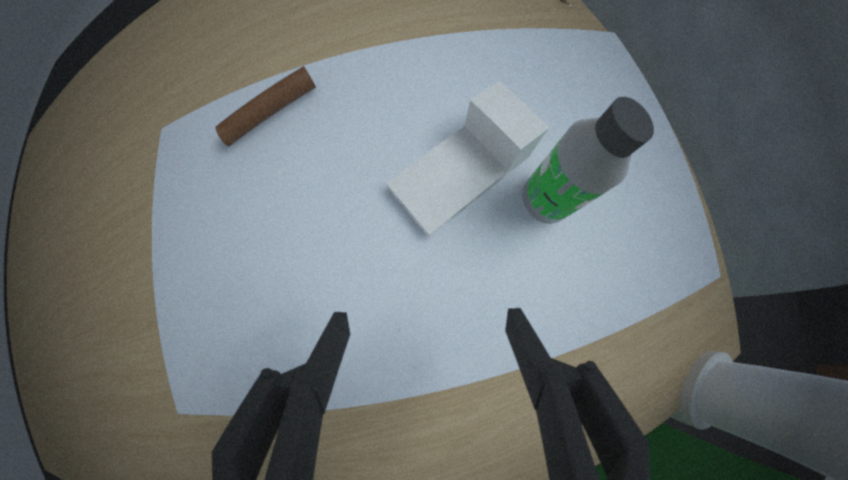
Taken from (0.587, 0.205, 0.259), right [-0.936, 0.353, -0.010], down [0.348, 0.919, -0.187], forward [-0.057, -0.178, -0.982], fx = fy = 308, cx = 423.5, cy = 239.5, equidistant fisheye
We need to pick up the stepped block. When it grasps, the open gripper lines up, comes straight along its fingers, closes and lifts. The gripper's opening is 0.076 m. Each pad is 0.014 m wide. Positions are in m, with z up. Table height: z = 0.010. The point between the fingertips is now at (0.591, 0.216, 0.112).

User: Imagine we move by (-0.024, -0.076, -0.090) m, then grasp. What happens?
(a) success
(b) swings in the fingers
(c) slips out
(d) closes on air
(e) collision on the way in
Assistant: c
